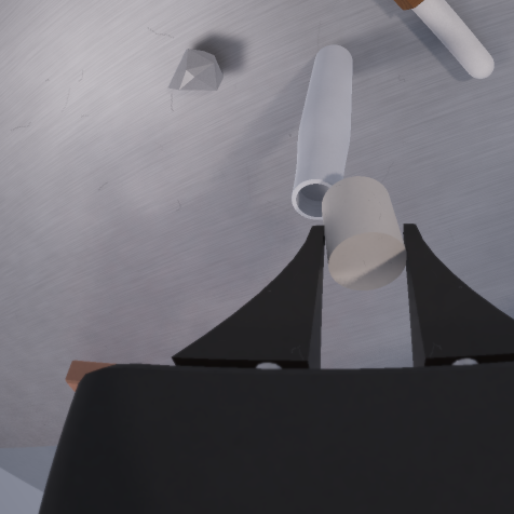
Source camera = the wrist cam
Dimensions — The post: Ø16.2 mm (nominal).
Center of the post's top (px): [316, 200]
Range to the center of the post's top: 15.2 cm
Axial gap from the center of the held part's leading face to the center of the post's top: 0.75 cm
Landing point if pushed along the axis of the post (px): [355, 190]
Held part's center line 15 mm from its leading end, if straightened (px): [355, 237]
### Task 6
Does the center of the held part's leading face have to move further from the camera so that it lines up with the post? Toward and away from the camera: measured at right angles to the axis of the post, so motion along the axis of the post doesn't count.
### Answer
Yes
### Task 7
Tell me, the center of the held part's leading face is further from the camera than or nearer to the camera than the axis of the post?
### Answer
Nearer
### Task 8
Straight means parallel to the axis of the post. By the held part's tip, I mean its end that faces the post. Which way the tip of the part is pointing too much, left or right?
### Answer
It points too much to the left.
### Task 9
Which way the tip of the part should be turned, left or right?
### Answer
It should be turned to the right.
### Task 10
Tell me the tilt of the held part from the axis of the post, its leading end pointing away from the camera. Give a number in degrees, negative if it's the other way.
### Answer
1
